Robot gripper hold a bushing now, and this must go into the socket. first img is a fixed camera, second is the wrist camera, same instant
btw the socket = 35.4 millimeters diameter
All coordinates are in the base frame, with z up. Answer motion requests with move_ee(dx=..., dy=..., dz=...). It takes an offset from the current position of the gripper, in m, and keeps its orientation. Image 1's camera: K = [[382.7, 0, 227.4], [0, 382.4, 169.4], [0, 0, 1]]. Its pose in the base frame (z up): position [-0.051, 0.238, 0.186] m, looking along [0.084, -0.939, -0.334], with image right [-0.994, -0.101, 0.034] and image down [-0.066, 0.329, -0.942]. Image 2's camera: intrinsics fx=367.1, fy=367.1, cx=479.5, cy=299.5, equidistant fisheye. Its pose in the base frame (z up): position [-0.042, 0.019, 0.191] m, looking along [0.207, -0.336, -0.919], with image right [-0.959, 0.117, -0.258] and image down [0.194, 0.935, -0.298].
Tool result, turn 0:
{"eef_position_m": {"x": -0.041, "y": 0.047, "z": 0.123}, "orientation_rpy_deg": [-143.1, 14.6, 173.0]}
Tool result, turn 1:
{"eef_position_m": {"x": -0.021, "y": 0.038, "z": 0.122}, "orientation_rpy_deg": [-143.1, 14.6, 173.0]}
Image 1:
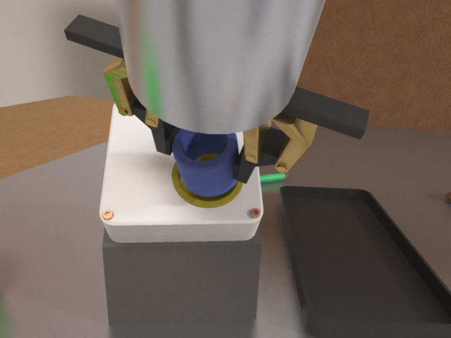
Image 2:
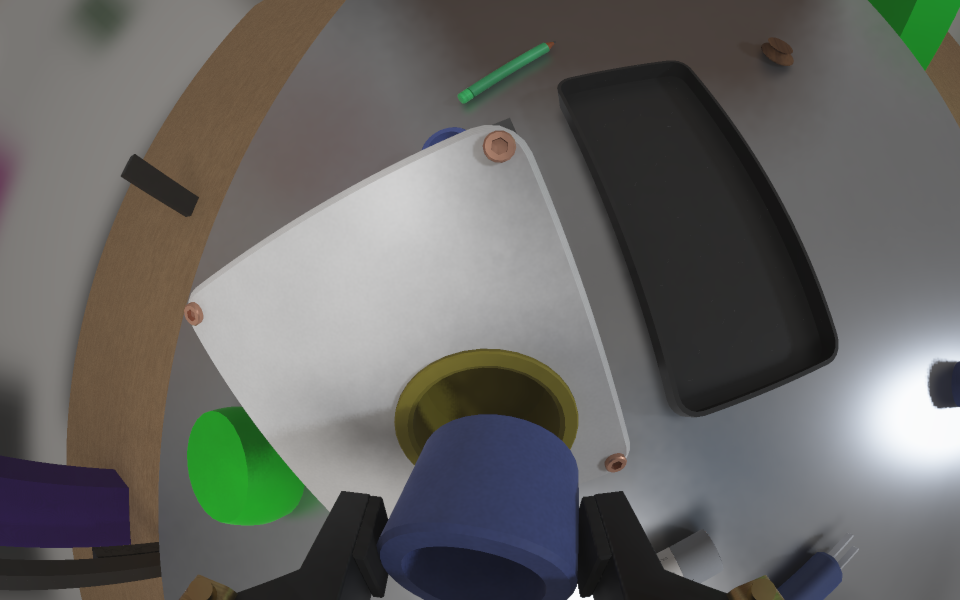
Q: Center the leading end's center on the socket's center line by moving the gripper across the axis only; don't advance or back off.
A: move_ee(dx=0.002, dy=-0.003, dz=0.003)

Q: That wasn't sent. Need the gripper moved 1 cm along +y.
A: move_ee(dx=0.000, dy=0.010, dz=0.000)

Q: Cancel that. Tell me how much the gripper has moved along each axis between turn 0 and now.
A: {"x": 0.020, "y": -0.009, "z": -0.001}

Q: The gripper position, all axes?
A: {"x": -0.021, "y": 0.038, "z": 0.122}
